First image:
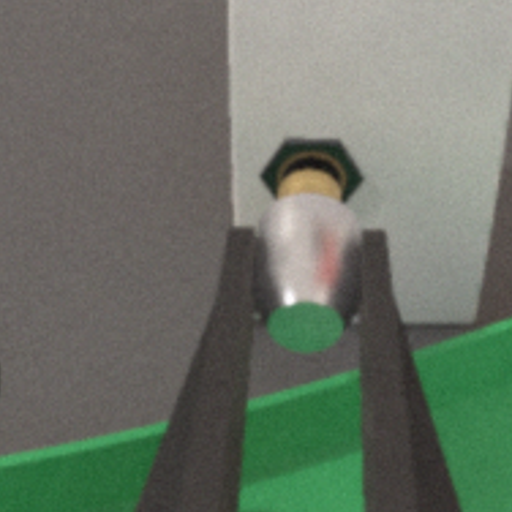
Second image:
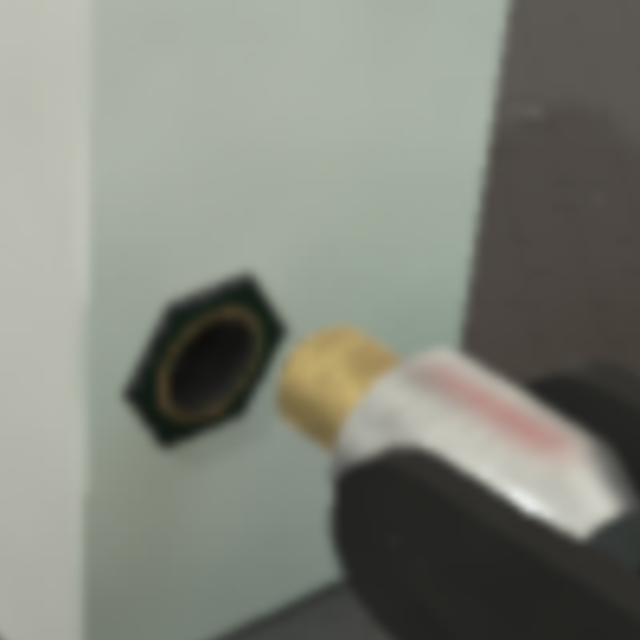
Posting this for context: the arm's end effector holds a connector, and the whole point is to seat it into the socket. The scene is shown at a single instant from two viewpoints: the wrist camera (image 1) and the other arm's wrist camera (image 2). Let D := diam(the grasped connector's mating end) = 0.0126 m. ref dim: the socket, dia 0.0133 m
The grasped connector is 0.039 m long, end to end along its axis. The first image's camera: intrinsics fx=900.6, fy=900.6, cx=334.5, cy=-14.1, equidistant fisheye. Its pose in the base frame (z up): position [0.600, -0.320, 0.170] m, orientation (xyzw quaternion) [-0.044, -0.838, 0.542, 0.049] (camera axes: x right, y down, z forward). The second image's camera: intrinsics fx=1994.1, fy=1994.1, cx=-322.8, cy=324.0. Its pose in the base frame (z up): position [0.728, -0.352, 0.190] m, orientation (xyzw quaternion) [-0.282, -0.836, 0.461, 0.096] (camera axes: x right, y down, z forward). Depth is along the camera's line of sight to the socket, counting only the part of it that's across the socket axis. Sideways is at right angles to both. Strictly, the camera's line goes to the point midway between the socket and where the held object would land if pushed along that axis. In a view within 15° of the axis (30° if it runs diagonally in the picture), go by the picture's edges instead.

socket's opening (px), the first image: (311,179)
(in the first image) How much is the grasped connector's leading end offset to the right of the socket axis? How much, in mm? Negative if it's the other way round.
-0.3
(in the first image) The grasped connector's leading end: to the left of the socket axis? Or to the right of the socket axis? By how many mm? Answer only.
left, 0.3 mm
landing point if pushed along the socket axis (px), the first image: (311,146)
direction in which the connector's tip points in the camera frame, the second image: [-0.45, -0.46, 0.76]
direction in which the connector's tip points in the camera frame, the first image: [0.00, -0.41, 0.91]
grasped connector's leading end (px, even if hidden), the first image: (309,190)
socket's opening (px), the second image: (210,365)
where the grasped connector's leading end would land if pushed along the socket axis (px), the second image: (212,301)
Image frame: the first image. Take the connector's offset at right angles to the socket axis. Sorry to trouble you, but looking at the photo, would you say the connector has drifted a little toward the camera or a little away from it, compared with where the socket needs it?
toward
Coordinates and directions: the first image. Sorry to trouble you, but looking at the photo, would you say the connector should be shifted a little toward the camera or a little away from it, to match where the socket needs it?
away
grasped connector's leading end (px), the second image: (310,368)
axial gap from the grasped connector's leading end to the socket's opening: 16.0 mm
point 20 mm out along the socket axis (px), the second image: (331,452)
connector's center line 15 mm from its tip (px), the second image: (411,437)
